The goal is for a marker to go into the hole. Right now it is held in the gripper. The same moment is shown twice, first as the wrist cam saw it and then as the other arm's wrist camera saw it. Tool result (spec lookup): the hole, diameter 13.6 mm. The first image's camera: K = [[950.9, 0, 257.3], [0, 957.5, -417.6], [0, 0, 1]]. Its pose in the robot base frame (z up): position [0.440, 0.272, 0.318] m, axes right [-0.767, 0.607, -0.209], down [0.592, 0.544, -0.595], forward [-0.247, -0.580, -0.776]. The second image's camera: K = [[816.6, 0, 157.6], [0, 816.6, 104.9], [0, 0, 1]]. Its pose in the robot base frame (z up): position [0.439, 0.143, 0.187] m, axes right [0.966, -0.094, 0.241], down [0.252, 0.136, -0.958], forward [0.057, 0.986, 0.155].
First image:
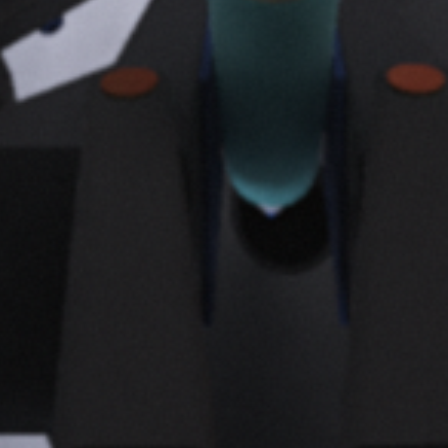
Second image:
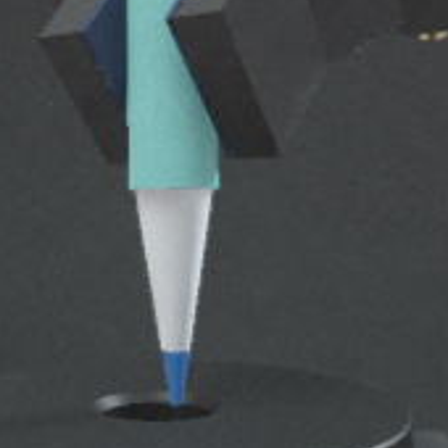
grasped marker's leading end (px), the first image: (271, 210)
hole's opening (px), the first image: (287, 203)
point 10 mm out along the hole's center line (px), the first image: (288, 182)
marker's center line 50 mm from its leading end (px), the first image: (272, 72)
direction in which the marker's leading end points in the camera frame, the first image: [0.01, 0.72, 0.69]
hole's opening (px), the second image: (156, 405)
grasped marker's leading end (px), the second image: (176, 404)
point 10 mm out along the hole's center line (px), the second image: (156, 319)
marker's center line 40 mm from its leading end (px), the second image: (172, 75)
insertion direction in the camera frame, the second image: [0.00, 0.99, -0.14]
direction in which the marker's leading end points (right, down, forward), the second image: [0.01, 0.99, -0.14]
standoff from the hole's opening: 0.2 mm
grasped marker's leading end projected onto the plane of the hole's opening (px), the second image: (176, 405)
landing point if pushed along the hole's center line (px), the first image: (271, 211)

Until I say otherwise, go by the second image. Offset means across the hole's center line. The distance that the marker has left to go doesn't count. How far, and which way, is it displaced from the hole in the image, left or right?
2.3 mm right

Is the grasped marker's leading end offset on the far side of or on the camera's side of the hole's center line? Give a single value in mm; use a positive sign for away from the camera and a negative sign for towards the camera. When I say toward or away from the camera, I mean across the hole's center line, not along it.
-0.4

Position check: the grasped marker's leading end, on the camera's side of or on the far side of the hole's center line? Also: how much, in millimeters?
camera's side, 0.4 mm

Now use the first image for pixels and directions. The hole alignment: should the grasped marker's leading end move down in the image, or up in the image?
up

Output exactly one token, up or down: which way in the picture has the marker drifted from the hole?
down
